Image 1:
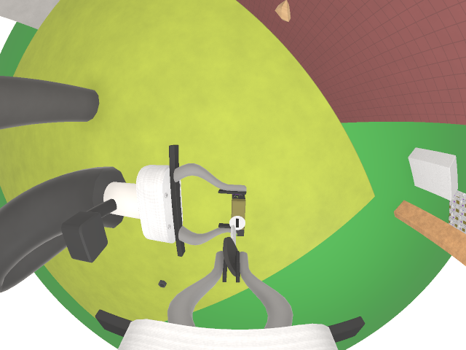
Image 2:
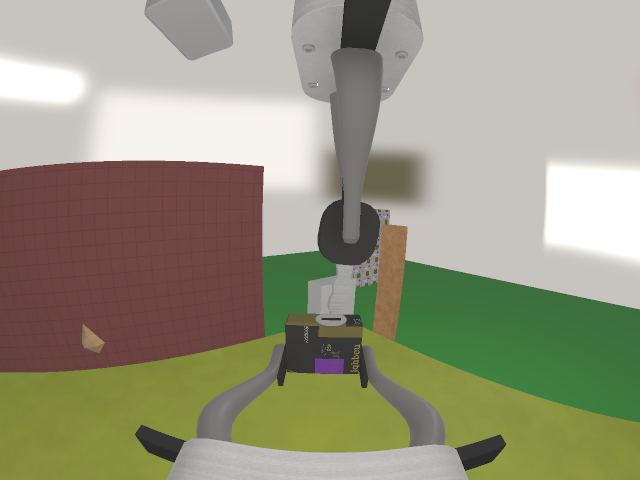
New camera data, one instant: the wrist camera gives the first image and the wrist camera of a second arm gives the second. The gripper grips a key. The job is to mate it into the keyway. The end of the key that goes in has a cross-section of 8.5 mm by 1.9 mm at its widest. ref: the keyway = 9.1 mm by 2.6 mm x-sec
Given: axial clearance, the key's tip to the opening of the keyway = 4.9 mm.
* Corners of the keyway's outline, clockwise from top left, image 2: [321, 317], [340, 318], [341, 320], [321, 320]
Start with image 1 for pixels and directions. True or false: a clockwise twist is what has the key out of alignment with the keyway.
False
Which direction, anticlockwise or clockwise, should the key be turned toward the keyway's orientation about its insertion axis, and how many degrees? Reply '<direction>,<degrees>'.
clockwise,23
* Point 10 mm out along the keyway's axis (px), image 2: [331, 299]
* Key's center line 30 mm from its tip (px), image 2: [347, 247]
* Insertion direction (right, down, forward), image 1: [0.01, -0.21, 0.98]
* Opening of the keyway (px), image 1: [237, 223]
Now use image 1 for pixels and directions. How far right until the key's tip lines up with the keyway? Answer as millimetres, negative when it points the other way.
3.6
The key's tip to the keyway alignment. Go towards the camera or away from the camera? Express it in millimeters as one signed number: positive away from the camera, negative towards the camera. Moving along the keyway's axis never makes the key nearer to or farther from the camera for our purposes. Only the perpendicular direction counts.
-0.6
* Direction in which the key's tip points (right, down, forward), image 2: [-0.18, 0.97, 0.15]
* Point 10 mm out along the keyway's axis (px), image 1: [237, 228]
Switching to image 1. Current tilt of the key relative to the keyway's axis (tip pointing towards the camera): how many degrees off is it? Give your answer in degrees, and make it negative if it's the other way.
9
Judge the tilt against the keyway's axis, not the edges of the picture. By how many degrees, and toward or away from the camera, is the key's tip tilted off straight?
9 degrees, toward the camera.
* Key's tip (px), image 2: [333, 312]
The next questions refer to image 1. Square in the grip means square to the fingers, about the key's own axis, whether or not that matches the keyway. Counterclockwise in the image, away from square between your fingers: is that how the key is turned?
Yes
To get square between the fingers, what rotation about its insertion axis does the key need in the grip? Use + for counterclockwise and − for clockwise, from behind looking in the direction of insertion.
-23°
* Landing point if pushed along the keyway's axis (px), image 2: [332, 322]
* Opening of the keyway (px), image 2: [331, 319]
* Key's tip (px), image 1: [233, 226]
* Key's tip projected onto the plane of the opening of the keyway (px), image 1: [233, 223]
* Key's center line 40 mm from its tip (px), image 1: [232, 260]
